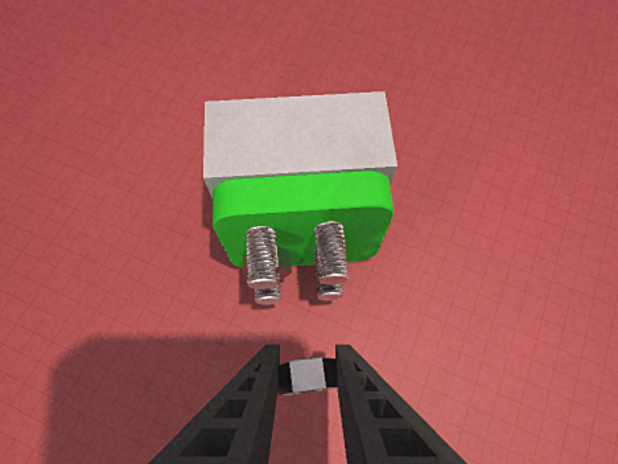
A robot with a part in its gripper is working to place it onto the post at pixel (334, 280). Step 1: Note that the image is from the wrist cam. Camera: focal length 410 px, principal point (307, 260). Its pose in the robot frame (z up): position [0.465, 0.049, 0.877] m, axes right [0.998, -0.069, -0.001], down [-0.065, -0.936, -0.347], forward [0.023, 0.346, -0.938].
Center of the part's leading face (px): (305, 362)
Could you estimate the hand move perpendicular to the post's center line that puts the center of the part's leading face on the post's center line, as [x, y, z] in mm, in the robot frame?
[10.9, 0.0, 0.3]
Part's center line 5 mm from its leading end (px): (307, 379)
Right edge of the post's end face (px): (348, 279)
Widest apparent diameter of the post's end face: 30 px
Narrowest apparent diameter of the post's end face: 9 px
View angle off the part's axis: 84 deg
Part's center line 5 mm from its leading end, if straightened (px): (306, 379)
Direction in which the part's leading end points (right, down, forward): [-0.13, -0.93, 0.35]
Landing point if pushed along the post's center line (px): (300, 283)
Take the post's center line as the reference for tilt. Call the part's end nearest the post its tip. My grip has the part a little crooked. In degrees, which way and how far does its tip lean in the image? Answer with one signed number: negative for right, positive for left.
4°
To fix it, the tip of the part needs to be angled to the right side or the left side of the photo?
It needs to be angled to the right side.
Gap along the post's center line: 25.1 mm
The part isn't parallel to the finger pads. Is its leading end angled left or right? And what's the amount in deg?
7 deg left
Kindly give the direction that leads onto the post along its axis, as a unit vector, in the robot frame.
[0.00, 1.00, 0.00]
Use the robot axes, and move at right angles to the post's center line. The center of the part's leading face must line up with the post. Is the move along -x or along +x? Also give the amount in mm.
10.9 mm +x
